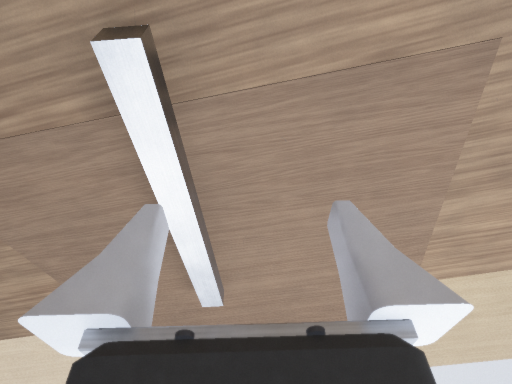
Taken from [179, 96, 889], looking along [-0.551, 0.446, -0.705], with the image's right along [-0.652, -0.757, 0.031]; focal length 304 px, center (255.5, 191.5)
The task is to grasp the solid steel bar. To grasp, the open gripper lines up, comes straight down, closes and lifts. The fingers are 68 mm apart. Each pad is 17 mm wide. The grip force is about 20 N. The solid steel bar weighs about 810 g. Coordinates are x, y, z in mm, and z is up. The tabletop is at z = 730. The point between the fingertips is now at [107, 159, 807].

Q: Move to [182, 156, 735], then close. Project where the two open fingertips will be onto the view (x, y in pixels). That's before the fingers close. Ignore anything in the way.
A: [59, 6] and [215, 6]

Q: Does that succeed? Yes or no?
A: No
